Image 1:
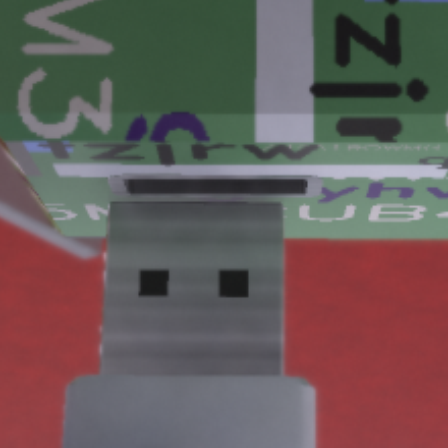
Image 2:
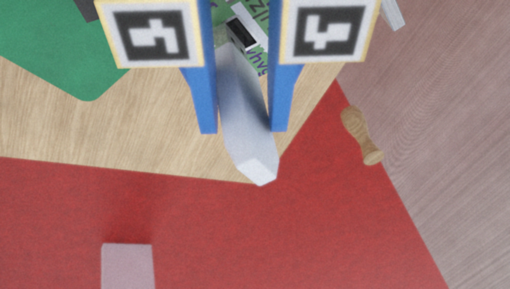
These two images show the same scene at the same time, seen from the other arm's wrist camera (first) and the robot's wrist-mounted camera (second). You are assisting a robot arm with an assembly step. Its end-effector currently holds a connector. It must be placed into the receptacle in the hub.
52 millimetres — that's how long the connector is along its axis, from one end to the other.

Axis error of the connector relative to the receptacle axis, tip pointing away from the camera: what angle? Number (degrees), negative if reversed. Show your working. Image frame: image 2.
If it were straight, the connector would be seen about 41° from end-on
It's seen about 38° from end-on
Its back end leans 41 - 38 = 3° closer to the camera, so its tip points farther from the camera
Final answer: 3
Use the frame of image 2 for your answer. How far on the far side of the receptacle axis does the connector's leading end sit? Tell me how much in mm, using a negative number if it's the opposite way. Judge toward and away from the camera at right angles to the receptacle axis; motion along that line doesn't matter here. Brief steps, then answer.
Image 2: tip at (228, 37), receptacle at (241, 33)
Image 1: tip at (197, 210), receptacle at (216, 186)
Let g be the gap along the axis, d the offset away from image 2's camera, and s the offset to the right in image 2
s ≈ -3.9 mm
In image 2 it looks 1.0 mm out along the axis: 0.65 g + 0.76 d + 0.02 s = 1.0
In image 1 it looks 1.7 mm out along the axis: 0.98 g + 0.1 d - 0.19 s = 1.7
Solving: g = 0.9 mm, d = 0.6 mm
Final answer: 0.6
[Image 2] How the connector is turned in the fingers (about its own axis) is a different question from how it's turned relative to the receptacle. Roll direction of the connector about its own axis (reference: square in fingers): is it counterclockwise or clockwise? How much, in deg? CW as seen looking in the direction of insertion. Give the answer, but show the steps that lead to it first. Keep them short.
Across its tip, its midline runs from (222, 41) to (234, 34)
Square in the fingers, that would run from (221, 38) to (236, 37)
So it's rolled about 31° counterclockwise
Final answer: 31° counterclockwise
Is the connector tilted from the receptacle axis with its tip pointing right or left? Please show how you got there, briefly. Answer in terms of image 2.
Tip at (228, 37)
50 mm back along its center line: (255, 165)
If it were straight, that would be at (237, 174)
The difference has a component of 18.7 px right
At about 4.07 px/mm, that's 18.7 / 4.07 = 4.6 mm
Its back end leans asin(4.6 / 50) = 5° that way, so its tip points left
Final answer: Left
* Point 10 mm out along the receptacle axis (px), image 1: (213, 338)
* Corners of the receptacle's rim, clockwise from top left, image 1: (122, 177), (308, 178), (306, 194), (128, 193)
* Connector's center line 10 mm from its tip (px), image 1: (193, 356)
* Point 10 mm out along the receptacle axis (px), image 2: (243, 55)
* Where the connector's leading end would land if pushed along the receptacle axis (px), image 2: (228, 35)
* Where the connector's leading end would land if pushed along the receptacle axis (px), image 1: (197, 197)
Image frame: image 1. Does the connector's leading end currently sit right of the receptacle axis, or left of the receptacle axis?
Left
